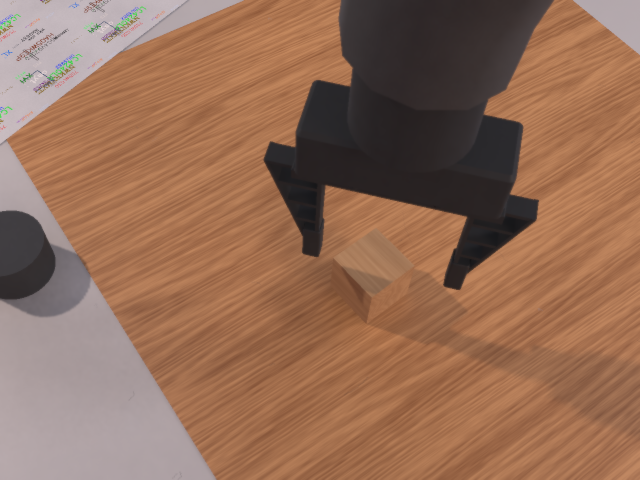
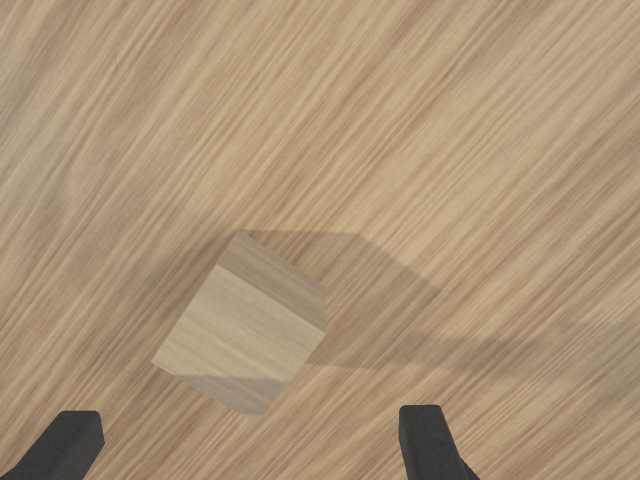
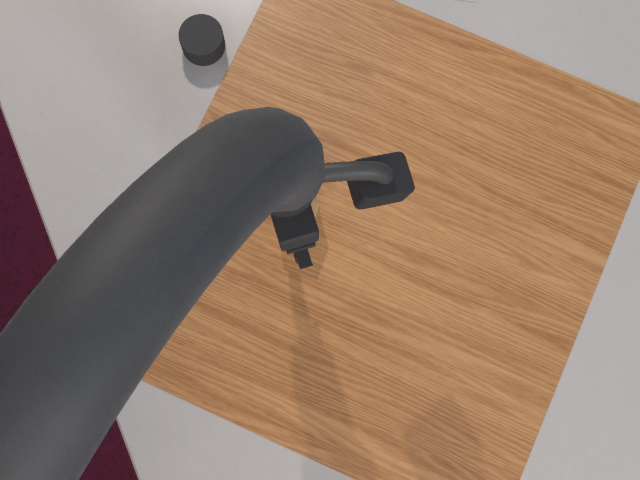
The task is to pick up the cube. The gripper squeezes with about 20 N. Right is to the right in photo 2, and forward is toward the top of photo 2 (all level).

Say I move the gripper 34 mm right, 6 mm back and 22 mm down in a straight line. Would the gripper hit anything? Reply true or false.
true
